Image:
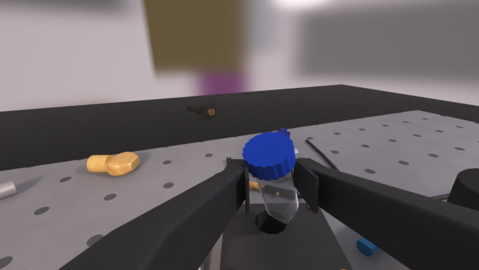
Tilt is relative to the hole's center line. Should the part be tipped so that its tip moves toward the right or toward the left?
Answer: Its tip should move toward the left.
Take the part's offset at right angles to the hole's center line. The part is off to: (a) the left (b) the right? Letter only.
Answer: b
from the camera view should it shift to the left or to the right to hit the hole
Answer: to the left
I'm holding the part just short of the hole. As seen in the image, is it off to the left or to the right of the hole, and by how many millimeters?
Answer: To the right, 9.6 mm
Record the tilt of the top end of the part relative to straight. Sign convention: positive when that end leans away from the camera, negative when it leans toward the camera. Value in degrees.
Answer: -18.7°
